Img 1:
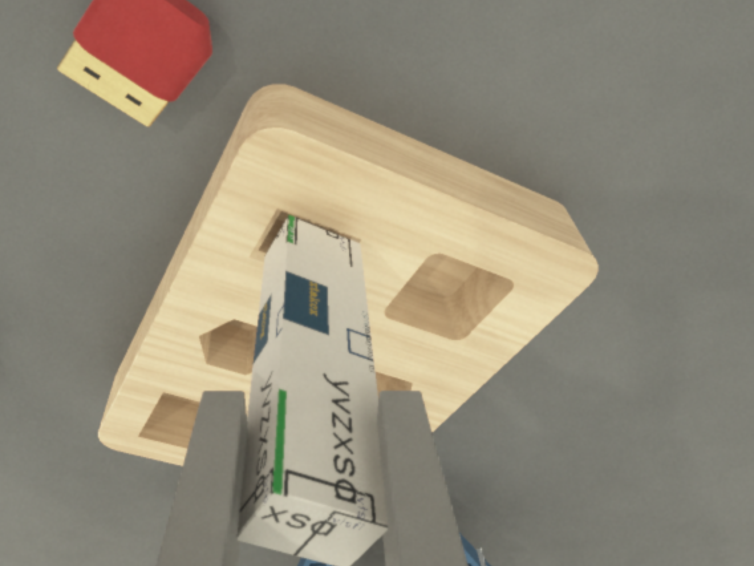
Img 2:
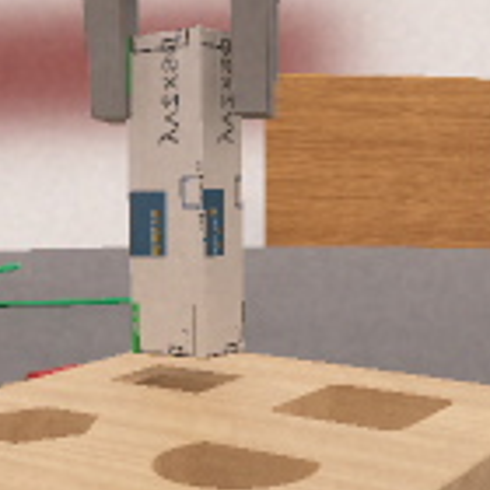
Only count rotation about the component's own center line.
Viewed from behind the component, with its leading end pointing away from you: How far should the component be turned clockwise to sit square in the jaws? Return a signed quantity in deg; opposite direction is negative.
-26.6
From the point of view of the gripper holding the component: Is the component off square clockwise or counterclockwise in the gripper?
clockwise
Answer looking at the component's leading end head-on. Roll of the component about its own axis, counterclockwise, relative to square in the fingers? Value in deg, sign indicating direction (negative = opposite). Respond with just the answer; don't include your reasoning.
26.6
